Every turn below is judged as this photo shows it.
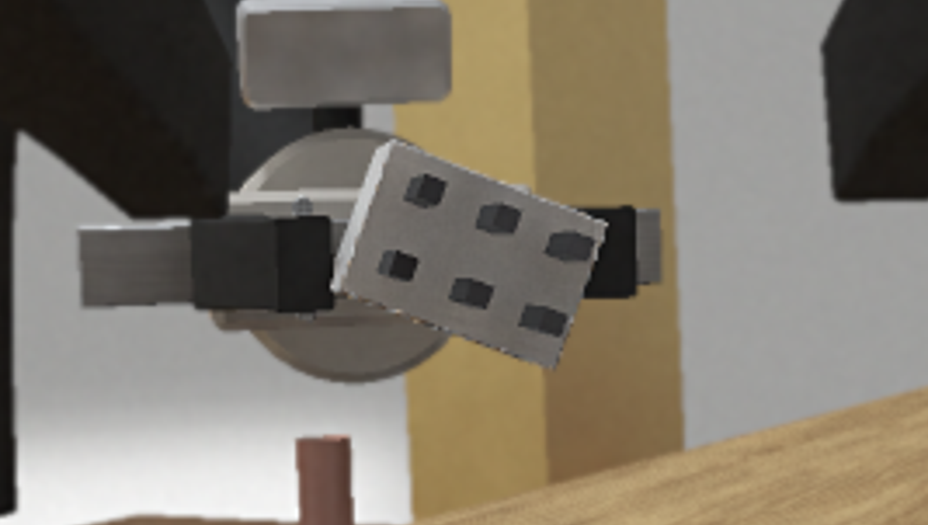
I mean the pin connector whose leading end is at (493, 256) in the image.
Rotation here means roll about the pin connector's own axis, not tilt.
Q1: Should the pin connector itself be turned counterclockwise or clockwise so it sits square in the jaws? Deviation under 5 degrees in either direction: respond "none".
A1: counterclockwise

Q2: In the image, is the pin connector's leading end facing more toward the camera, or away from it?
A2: toward
